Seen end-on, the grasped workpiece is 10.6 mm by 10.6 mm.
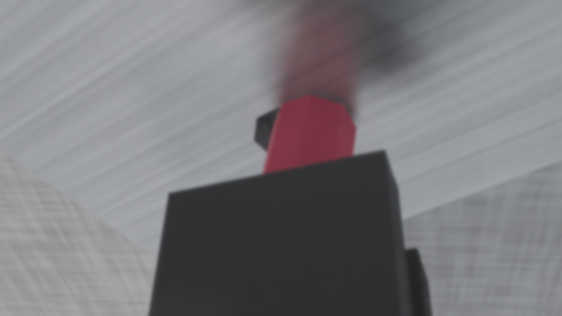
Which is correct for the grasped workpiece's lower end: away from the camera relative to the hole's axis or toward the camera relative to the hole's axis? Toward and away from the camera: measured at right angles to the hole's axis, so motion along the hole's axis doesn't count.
Toward

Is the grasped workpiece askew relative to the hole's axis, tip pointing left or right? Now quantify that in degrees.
Right, 4°

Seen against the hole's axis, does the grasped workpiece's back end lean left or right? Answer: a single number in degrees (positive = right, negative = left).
-4

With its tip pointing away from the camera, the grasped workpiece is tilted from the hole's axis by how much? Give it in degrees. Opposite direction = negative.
0

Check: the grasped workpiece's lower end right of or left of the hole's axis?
Right

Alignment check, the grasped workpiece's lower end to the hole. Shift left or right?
Left

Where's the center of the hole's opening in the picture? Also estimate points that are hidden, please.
(293, 135)

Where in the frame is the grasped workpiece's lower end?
(314, 126)

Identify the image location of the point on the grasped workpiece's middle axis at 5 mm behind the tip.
(309, 153)

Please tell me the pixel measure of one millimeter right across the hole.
7.2

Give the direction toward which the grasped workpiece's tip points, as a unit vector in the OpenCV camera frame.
[0.14, -0.74, 0.66]

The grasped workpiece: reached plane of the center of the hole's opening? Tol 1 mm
Yes

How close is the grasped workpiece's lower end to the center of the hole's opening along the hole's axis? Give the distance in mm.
0.5 mm

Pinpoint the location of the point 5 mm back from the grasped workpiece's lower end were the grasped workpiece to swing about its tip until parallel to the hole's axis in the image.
(312, 153)

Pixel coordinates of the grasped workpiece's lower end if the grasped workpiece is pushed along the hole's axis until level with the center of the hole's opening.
(315, 124)
